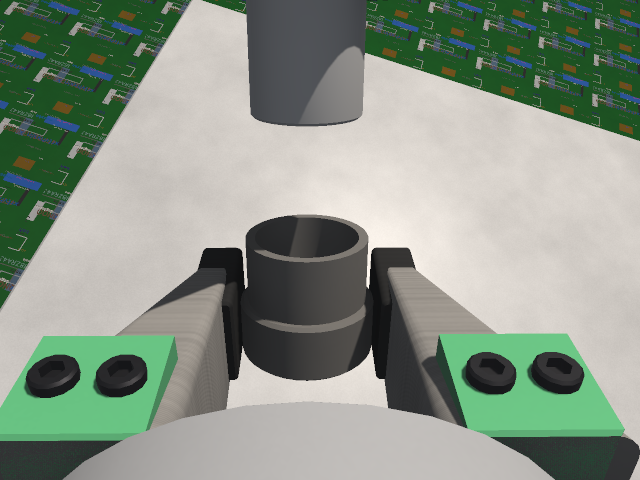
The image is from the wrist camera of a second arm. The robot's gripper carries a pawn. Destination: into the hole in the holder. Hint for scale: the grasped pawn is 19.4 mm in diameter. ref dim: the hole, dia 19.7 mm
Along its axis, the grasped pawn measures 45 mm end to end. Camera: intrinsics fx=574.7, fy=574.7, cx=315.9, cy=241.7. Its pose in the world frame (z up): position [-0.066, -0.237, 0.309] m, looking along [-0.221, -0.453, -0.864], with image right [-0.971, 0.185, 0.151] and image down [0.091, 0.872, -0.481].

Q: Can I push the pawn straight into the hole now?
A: Yes. It's lined up and straight, so push it straight in.
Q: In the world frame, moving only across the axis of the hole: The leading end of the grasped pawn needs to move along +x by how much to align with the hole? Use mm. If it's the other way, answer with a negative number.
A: 0.0
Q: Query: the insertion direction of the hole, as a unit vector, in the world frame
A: [0.00, 0.62, -0.78]
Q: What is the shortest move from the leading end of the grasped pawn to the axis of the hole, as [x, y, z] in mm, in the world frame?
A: [0.0, 0.0, 0.0]
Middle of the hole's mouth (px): [306, 236]
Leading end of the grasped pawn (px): [306, 115]
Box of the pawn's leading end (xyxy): [253, 105, 359, 126]
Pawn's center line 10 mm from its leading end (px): [306, 55]
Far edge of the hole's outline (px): [306, 217]
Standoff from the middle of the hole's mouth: 22.8 mm
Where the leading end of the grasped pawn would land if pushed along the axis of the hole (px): [306, 236]
